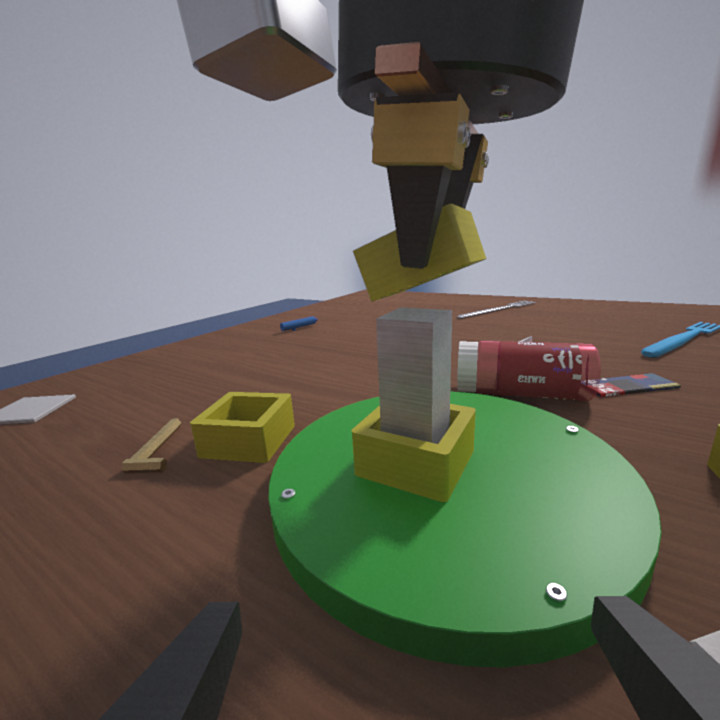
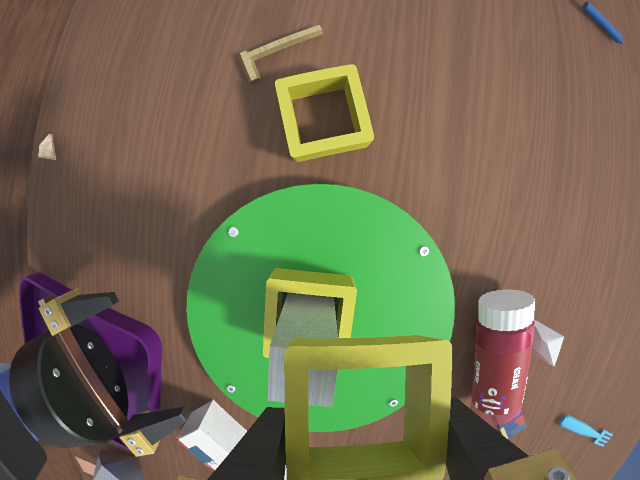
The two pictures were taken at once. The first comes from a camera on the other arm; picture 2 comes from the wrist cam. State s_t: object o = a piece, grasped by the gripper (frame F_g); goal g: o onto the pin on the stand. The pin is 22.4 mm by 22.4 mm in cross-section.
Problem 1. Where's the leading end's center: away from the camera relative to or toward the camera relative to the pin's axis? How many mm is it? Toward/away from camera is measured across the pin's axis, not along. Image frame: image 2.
2.5 mm away
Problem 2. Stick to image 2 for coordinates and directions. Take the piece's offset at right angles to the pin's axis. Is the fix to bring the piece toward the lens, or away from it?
Toward the lens, 2.5 mm.
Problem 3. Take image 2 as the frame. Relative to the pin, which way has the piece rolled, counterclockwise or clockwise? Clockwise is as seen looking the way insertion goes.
counterclockwise
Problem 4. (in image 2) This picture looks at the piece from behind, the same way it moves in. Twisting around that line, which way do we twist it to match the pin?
Clockwise.
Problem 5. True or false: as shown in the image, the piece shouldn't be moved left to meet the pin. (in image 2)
False
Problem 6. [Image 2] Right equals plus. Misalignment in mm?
17.2 mm
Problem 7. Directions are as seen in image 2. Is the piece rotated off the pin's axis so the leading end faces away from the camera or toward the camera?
away
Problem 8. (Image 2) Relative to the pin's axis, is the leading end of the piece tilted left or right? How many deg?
4° left
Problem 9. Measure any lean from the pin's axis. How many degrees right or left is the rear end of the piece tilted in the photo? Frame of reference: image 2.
4° right.
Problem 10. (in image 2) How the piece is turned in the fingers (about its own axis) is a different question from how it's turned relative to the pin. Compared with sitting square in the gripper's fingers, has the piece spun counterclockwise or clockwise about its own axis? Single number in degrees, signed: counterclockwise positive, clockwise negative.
-1
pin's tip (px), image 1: (415, 314)
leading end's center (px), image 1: (431, 279)
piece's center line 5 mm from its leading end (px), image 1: (427, 268)
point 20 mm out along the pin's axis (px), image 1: (414, 261)
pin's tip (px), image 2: (302, 378)
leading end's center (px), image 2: (357, 402)
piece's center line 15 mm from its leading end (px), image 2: (366, 418)
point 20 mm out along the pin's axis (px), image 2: (297, 416)
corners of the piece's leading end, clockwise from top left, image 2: (289, 337), (422, 334), (418, 452), (290, 461)
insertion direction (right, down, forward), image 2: [-0.01, -0.12, 0.99]
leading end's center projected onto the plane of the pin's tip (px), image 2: (354, 383)
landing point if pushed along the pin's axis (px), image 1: (431, 305)
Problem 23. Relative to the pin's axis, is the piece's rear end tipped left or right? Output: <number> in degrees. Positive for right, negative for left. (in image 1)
-19
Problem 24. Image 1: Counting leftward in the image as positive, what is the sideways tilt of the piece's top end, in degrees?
19°
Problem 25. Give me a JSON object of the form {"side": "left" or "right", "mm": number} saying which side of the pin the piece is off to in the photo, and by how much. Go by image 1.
{"side": "right", "mm": 6.5}
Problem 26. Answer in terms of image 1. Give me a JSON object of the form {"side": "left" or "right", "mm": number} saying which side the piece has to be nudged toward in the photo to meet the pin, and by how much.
{"side": "left", "mm": 6.5}
